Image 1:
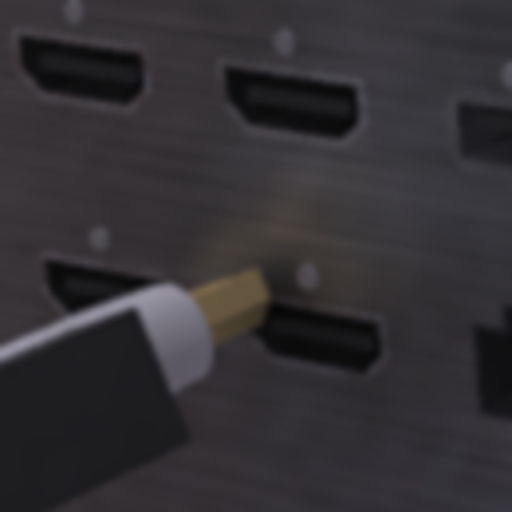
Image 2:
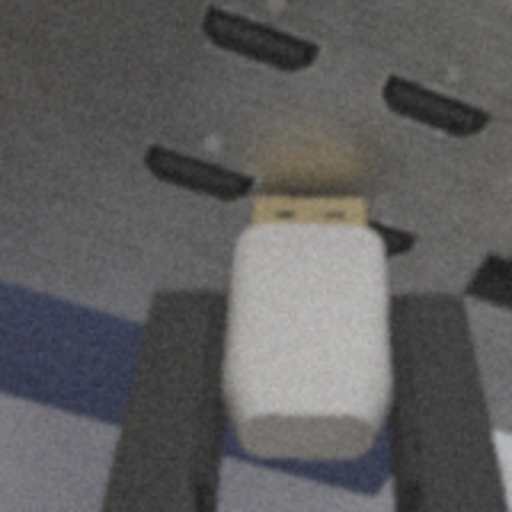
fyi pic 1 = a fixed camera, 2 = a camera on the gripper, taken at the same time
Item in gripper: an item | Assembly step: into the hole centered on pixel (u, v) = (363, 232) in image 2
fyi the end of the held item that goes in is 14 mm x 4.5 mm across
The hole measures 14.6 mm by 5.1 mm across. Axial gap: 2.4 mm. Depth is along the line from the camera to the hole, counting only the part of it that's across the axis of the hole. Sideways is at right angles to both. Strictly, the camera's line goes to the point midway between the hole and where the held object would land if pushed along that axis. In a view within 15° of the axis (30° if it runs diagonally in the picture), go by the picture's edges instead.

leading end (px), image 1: [216, 310]
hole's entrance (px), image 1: [315, 336]
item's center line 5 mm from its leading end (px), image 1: [175, 329]
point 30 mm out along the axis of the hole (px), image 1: [69, 460]
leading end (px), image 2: [309, 211]
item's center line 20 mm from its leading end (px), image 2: [308, 305]
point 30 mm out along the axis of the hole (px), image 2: [381, 383]
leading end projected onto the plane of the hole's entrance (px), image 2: [309, 201]
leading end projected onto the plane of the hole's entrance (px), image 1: [235, 302]

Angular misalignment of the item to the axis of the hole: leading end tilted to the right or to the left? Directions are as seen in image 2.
right

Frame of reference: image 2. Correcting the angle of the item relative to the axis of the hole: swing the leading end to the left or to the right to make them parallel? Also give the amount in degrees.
2° left

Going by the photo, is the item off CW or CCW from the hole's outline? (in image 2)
It's off 23° CCW.

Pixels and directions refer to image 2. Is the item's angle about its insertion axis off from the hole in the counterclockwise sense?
Yes.

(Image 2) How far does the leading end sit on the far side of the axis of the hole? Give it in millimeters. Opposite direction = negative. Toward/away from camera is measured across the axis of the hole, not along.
-5.7
